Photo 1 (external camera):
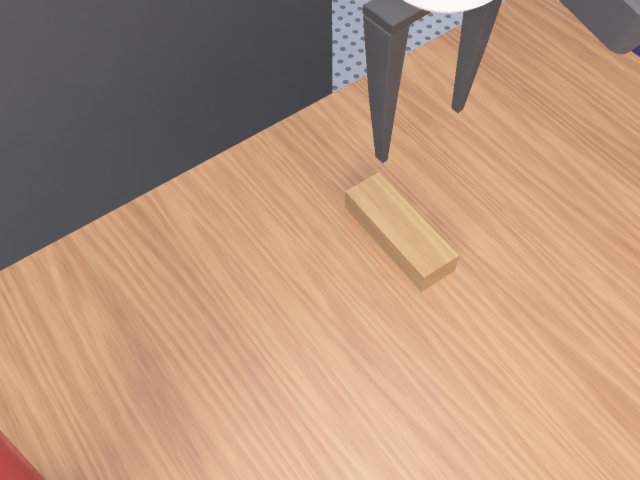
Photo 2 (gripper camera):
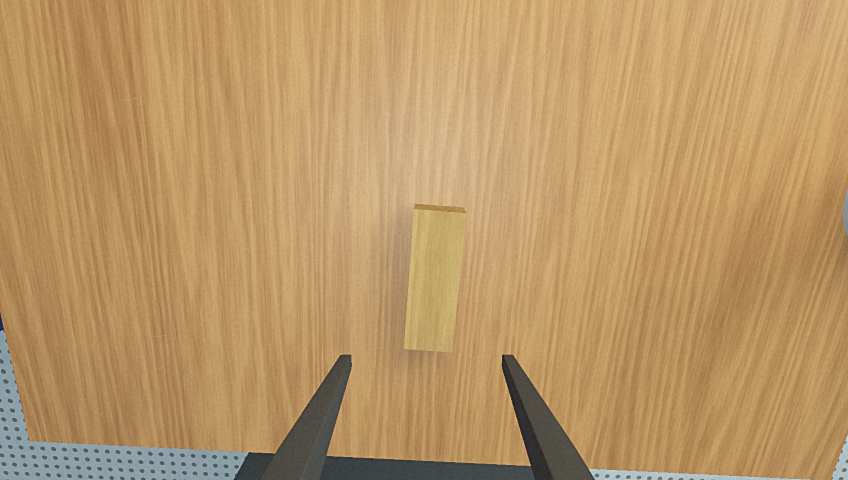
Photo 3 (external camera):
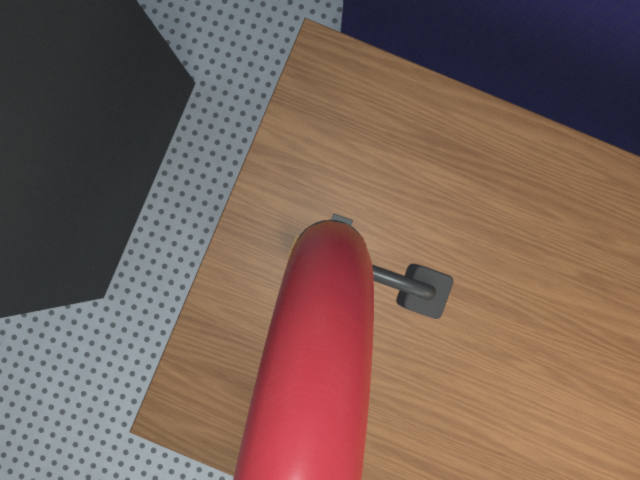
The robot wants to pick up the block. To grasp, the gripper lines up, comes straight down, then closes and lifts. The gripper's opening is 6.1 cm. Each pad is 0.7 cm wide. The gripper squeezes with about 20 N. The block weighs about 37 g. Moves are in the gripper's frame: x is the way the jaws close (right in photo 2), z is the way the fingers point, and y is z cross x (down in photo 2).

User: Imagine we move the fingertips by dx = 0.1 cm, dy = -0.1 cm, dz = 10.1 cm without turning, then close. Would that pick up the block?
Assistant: Yes.

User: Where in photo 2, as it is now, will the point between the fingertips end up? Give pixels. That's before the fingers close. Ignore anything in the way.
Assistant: [428, 275]

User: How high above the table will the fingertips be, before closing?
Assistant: 1.4 cm
